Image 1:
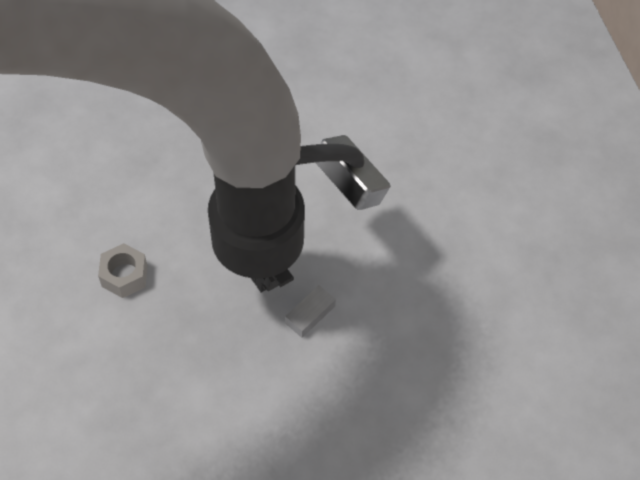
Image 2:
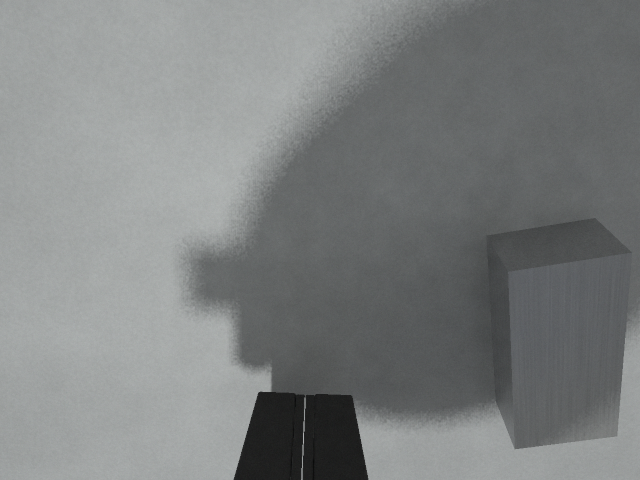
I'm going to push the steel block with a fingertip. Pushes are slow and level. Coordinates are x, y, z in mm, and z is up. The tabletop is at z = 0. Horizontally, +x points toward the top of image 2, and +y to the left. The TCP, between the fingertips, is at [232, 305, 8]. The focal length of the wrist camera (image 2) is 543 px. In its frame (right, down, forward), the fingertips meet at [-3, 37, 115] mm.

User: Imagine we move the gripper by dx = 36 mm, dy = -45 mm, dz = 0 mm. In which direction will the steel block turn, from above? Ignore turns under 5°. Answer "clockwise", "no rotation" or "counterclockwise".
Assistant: clockwise

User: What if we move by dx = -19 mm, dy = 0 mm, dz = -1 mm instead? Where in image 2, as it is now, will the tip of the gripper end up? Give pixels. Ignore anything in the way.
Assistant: [305, 470]

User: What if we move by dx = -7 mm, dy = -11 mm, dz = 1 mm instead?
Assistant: [357, 441]
